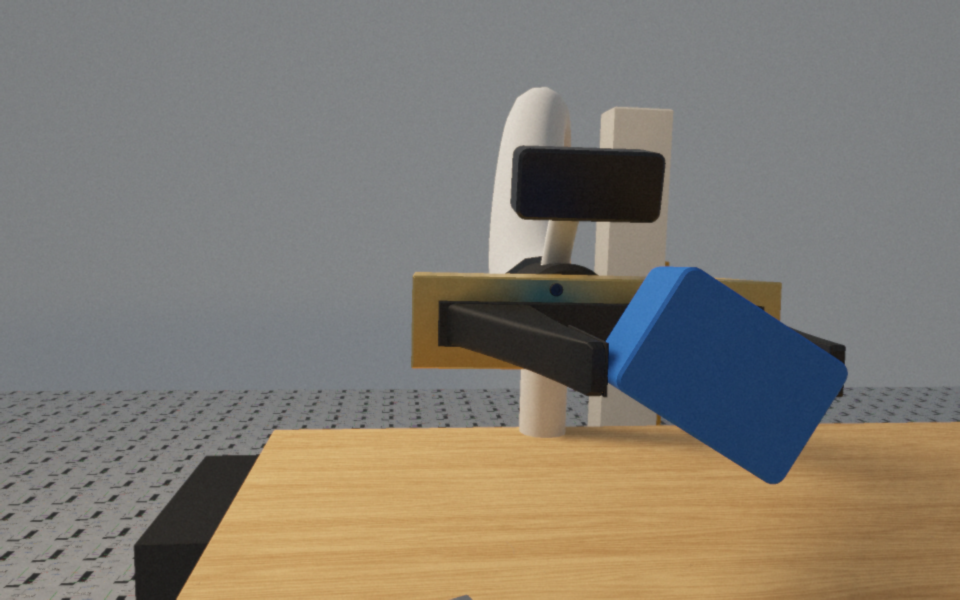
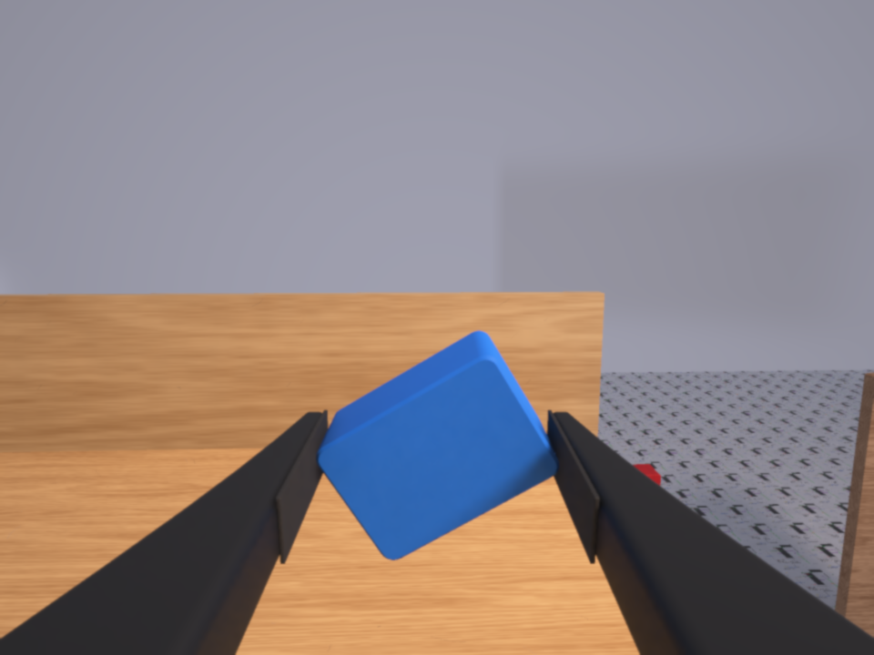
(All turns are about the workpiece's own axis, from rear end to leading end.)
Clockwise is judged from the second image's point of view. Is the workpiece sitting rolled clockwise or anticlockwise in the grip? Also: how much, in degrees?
31° anticlockwise
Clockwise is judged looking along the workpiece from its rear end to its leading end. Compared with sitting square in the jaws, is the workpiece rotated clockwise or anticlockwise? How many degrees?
31° anticlockwise
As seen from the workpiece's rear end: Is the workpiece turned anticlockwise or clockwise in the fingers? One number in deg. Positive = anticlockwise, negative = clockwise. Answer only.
31
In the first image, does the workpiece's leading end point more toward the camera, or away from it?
Toward
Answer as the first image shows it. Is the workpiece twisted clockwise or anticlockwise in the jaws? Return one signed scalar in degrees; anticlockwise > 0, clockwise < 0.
-31
